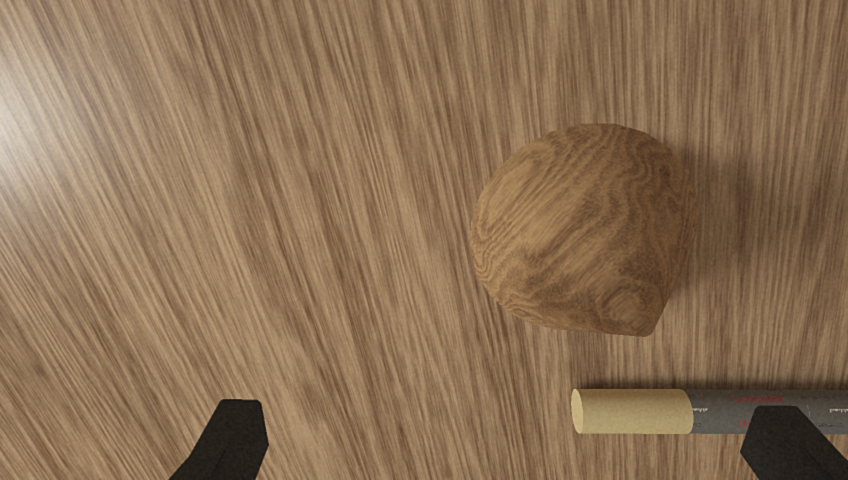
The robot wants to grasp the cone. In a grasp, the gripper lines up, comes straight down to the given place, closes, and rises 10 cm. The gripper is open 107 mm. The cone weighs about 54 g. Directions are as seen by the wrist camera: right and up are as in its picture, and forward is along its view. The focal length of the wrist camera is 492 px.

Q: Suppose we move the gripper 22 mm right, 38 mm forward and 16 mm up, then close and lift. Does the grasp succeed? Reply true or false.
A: false
